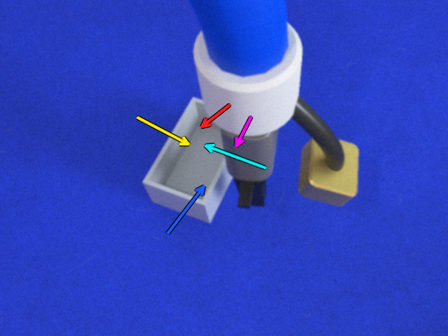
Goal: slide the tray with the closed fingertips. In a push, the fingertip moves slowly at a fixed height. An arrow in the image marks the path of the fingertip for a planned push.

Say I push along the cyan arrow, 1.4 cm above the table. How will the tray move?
It slides, and turns counterclockwise by about 30° (seen from above).

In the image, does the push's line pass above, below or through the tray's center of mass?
Above it

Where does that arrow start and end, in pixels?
From (265, 167) to (206, 145)
